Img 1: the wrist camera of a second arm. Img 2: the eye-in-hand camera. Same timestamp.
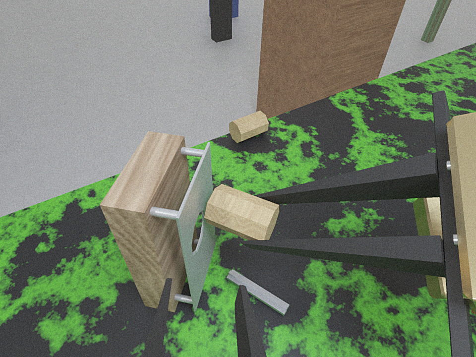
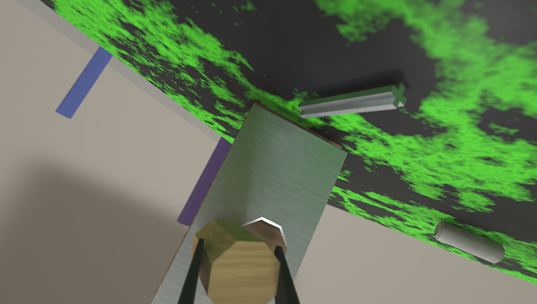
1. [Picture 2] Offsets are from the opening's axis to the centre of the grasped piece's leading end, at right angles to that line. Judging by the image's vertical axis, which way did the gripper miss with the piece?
Up
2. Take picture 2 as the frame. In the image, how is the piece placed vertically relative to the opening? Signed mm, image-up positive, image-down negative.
+2.0 mm
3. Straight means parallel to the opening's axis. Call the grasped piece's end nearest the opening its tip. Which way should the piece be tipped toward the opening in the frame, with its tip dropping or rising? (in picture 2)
dropping
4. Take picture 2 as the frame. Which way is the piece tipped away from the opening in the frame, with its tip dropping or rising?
rising
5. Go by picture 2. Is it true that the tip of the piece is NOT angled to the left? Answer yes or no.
no
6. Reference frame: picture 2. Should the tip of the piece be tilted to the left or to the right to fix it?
The tip should be tilted to the right.
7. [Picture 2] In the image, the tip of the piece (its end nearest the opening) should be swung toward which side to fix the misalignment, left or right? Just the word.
right
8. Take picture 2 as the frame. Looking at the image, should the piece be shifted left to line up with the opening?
No
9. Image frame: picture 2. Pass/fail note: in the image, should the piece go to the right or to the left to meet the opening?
To the right
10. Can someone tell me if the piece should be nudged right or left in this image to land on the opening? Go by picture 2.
It should be nudged right.
